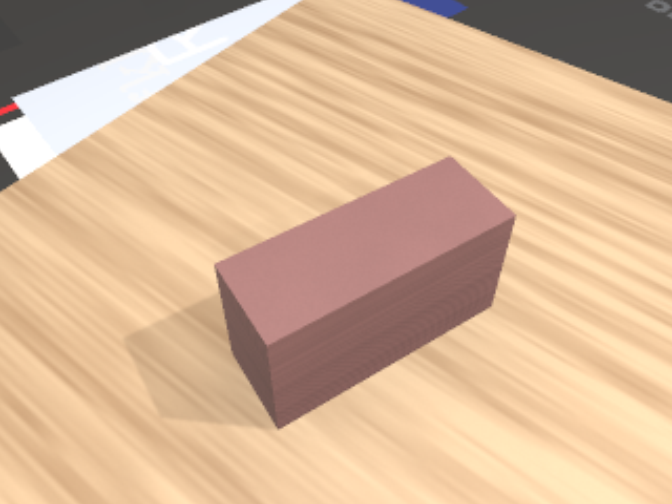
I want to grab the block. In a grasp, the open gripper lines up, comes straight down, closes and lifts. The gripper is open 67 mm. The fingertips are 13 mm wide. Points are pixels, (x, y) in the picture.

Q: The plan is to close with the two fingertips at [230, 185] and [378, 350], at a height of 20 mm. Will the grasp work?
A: Yes
